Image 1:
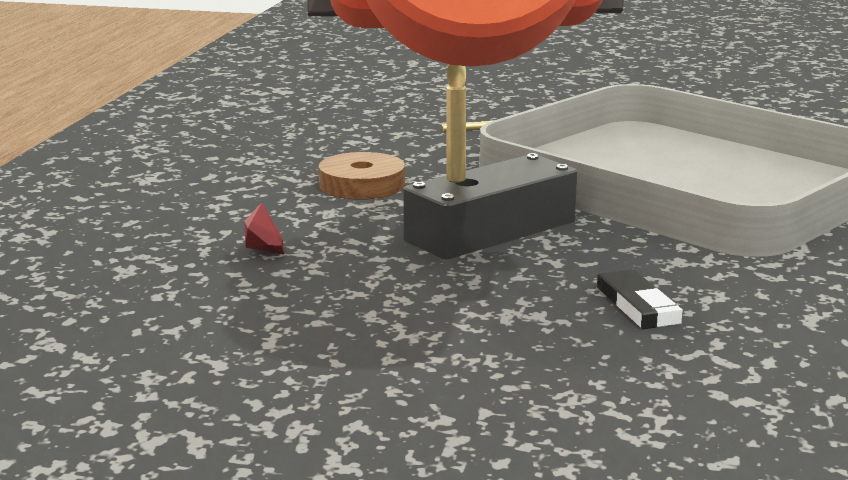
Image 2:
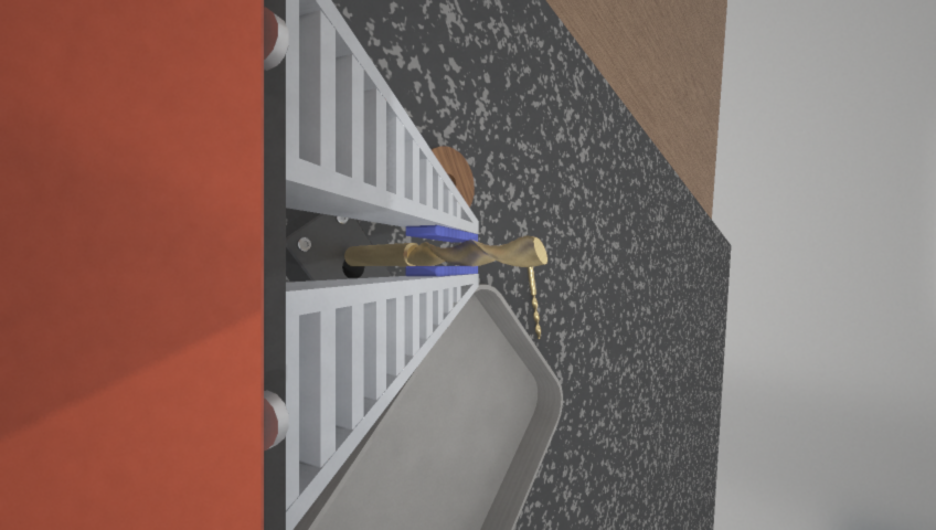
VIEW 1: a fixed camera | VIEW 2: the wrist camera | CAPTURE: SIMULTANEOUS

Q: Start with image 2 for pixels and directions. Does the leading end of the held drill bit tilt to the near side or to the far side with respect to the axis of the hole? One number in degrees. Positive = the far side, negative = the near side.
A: 0

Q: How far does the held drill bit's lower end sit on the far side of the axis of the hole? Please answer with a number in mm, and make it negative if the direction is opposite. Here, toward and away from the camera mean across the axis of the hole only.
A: -1

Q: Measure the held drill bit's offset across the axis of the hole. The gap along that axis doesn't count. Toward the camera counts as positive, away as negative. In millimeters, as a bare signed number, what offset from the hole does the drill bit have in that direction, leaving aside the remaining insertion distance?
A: 1

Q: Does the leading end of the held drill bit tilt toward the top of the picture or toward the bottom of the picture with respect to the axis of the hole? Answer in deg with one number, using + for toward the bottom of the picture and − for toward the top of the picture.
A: 1

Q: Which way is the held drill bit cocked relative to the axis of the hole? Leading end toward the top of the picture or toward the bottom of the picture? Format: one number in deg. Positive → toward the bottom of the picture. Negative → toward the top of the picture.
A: 1

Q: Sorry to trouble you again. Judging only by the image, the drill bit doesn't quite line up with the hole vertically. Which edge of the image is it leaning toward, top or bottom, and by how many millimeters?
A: Top, 5 mm

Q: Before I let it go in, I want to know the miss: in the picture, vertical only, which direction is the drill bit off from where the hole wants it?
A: Up
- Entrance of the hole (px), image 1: (466, 182)
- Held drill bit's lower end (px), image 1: (456, 180)
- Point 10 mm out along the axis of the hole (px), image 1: (467, 159)
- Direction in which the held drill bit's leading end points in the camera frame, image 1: [0.01, 0.93, 0.36]
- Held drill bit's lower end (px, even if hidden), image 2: (352, 256)
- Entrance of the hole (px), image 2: (353, 267)
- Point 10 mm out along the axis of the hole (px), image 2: (366, 267)
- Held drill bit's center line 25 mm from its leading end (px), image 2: (388, 255)
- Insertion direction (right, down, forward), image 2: [-0.72, -0.01, 0.70]
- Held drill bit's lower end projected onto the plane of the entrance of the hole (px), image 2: (351, 256)
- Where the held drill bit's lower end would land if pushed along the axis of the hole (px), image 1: (456, 183)

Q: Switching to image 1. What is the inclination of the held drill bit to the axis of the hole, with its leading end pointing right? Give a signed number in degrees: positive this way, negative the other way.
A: 1
